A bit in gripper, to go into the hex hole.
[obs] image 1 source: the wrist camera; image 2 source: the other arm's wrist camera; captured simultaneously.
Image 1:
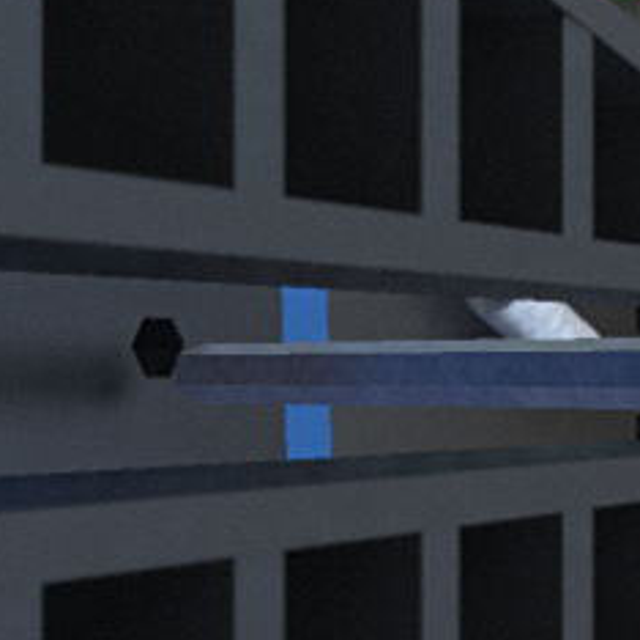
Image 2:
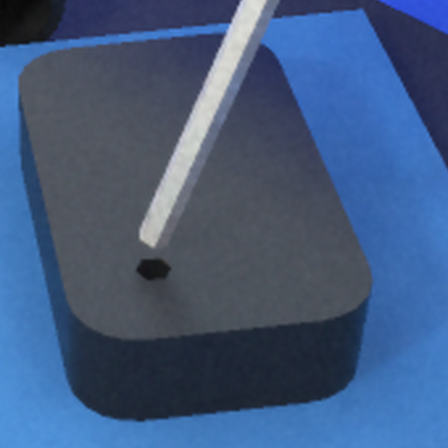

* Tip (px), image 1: [199, 373]
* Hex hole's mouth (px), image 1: [159, 347]
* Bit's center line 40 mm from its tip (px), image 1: [604, 373]
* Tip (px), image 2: [152, 240]
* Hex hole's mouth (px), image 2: [153, 268]
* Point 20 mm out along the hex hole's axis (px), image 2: [159, 146]
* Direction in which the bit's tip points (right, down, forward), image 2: [-0.26, 0.74, 0.62]
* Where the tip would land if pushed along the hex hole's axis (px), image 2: [151, 258]
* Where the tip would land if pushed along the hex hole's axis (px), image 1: [158, 375]
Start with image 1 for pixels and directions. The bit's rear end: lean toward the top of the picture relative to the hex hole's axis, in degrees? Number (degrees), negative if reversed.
-1
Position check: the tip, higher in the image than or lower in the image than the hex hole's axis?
Lower
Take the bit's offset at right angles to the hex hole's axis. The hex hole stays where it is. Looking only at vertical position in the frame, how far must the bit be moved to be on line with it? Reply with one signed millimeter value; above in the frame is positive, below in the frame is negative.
+1.9 mm
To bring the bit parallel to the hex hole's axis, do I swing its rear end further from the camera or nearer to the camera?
Further
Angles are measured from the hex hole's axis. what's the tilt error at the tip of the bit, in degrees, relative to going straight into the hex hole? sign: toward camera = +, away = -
-19°
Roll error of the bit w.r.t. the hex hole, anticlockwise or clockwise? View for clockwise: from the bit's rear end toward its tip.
Anticlockwise
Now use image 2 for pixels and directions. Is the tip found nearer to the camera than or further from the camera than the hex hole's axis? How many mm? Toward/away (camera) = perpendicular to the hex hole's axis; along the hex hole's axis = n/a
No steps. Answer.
Further, 1.9 mm
